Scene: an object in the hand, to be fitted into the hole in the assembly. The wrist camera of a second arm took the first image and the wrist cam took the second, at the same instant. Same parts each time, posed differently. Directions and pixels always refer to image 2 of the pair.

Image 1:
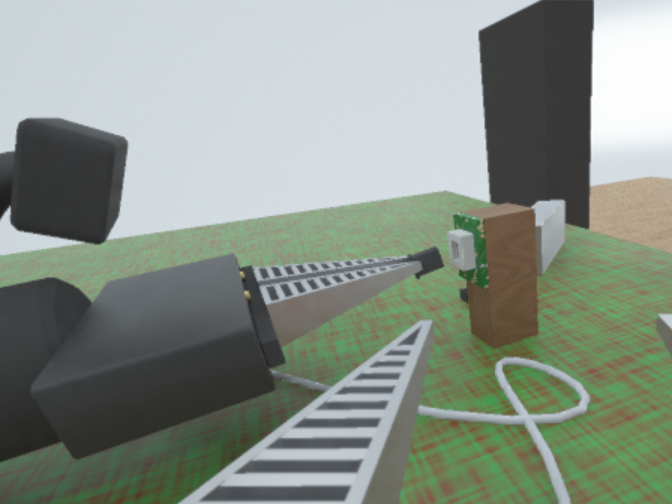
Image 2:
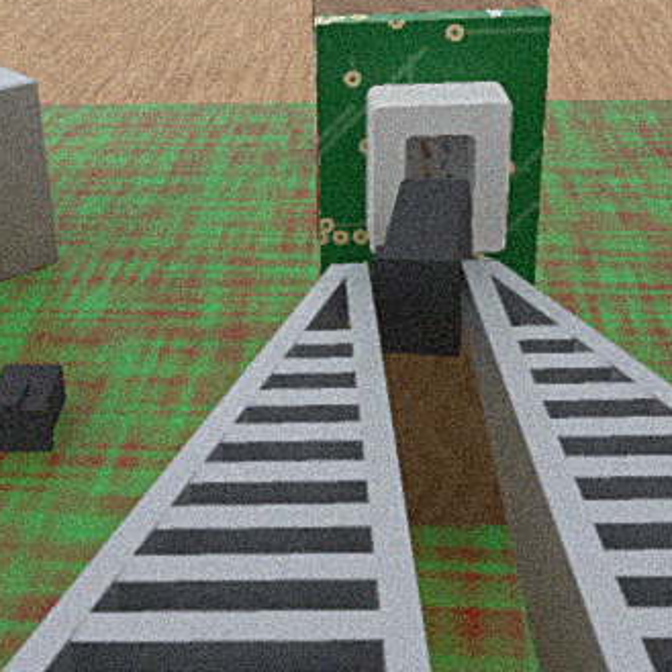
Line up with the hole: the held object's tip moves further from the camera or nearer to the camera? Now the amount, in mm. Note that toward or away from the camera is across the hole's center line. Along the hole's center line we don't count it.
nearer, 1 mm
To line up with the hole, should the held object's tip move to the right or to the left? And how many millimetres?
right, 1 mm
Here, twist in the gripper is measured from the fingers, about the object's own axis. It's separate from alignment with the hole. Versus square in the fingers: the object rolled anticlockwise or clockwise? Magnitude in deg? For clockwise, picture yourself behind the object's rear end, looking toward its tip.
anticlockwise, 5.0°
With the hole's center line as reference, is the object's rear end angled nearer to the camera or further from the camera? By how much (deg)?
further, 8.5°
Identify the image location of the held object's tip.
(437, 218)
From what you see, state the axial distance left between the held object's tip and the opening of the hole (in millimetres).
8 mm

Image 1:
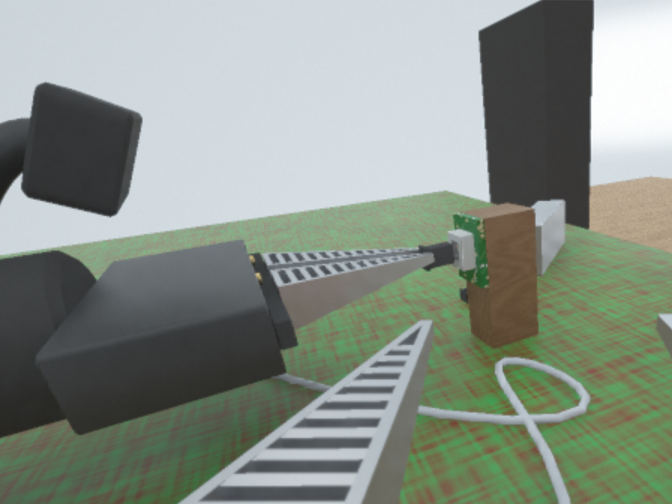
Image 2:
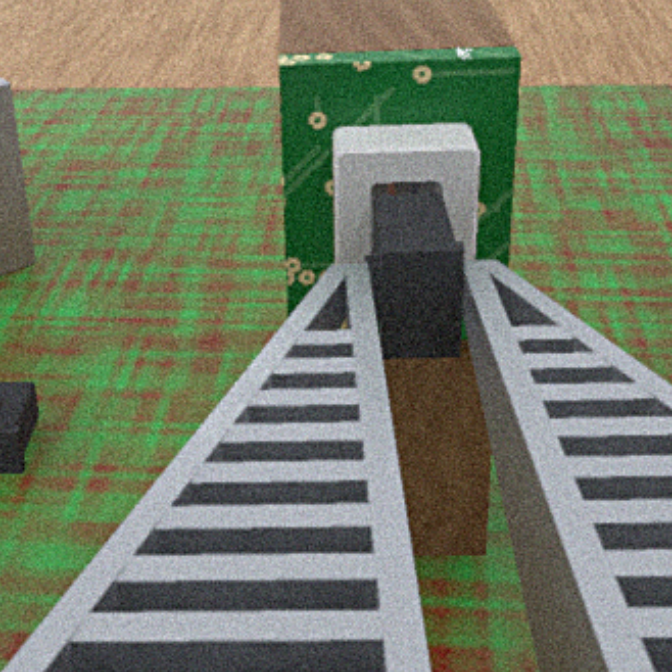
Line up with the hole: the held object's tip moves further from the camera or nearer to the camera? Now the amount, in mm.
0 mm
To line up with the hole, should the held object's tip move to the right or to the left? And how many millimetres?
0 mm
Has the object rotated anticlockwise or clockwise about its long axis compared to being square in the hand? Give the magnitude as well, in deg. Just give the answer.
0.0°
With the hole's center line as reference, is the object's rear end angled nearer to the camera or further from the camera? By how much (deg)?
0.0°
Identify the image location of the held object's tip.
(408, 237)
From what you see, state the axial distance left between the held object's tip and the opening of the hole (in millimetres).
3 mm
